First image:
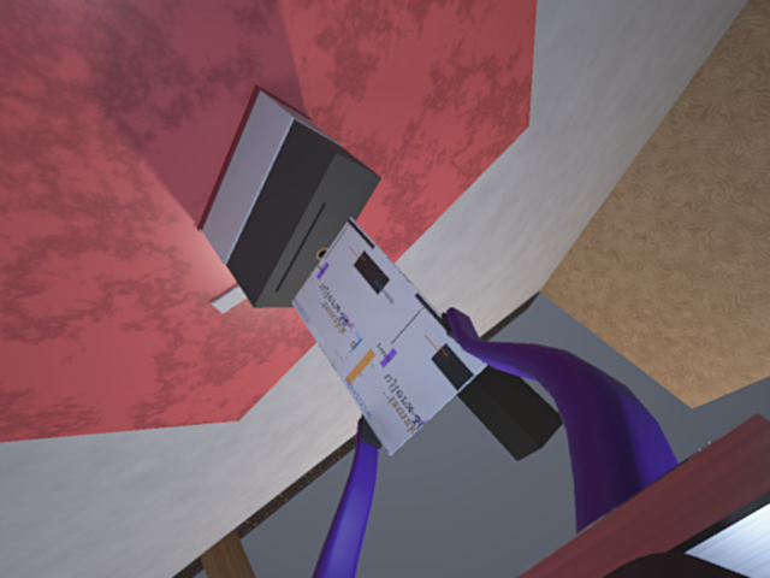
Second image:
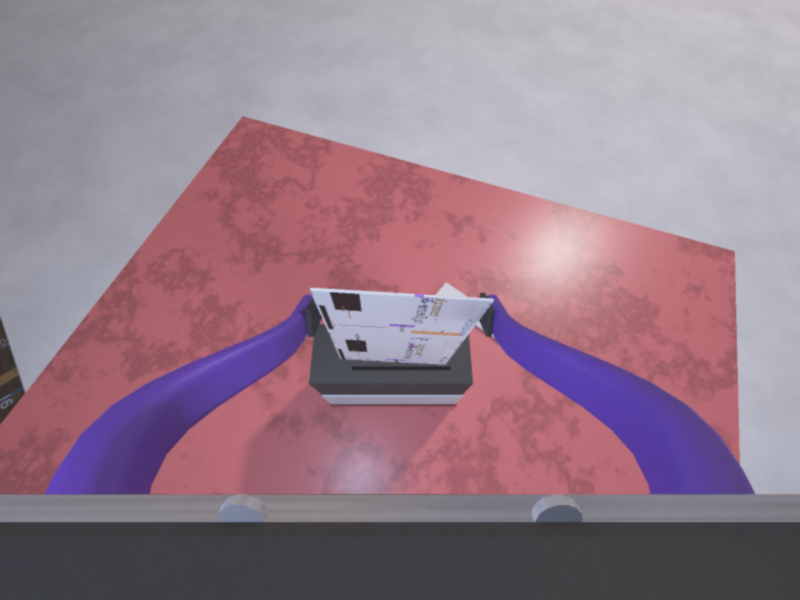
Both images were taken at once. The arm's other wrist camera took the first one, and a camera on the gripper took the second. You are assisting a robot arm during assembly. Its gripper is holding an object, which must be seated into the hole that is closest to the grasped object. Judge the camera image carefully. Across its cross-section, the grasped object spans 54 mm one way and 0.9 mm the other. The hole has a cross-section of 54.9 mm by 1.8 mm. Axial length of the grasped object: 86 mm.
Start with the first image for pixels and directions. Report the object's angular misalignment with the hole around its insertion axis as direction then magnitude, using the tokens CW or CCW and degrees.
CW 2

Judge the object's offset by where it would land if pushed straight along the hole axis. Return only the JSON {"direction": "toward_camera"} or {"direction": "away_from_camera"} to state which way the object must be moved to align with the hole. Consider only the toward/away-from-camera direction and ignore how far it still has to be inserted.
{"direction": "away_from_camera"}

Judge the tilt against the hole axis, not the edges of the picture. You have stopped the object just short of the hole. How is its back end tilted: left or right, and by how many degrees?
Left, 3°

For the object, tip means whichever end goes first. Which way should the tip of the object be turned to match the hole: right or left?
Left

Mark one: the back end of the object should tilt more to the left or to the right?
right

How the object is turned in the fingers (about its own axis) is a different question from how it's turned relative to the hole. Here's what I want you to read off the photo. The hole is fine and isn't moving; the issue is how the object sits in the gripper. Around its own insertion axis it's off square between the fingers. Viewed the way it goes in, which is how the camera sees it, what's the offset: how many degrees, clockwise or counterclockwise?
2 degrees clockwise

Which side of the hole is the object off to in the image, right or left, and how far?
Right, 3.6 mm

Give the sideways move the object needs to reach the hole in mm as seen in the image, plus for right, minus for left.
-3.6 mm

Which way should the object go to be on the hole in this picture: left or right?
left
